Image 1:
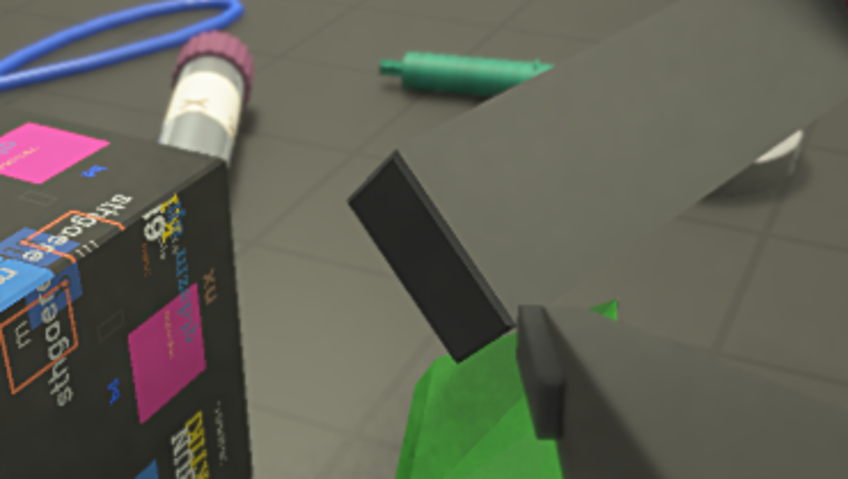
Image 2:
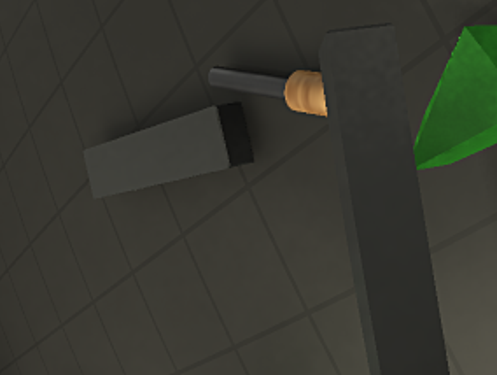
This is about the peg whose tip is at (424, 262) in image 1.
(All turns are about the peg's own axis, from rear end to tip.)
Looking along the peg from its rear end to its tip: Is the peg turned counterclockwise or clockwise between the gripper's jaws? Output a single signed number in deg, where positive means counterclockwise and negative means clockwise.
-11.9

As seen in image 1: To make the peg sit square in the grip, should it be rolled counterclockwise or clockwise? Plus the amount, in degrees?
11.9° clockwise

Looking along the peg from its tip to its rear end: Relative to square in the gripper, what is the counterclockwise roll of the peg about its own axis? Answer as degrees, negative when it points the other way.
+11.9

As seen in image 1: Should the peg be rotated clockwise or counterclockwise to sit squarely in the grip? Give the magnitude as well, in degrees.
11.9° clockwise
